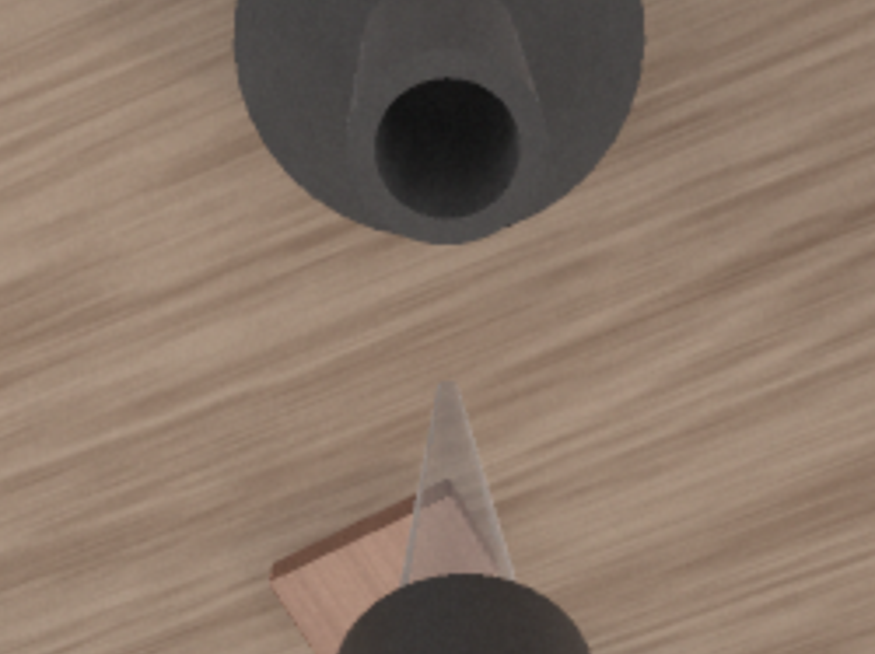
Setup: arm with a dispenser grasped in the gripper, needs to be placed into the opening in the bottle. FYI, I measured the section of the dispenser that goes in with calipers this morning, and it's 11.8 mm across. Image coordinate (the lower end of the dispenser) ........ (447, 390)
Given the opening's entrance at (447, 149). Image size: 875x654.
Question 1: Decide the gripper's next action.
Shift the dispenser 0.15 cm to the right and 2.30 cm toward the viewer. Then push it straight in.
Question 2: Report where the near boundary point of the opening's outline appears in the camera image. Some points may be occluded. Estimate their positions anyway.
(442, 77)
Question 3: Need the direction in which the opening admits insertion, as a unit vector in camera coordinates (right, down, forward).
[0.00, -0.34, 0.94]
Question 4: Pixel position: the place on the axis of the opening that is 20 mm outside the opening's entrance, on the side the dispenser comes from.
(451, 207)
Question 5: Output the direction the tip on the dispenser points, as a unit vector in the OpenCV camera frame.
[0.00, -0.35, 0.94]
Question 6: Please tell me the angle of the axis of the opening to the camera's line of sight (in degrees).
16
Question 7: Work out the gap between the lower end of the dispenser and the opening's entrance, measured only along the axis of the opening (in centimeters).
1.12
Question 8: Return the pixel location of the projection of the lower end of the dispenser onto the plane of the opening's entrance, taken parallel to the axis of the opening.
(445, 348)
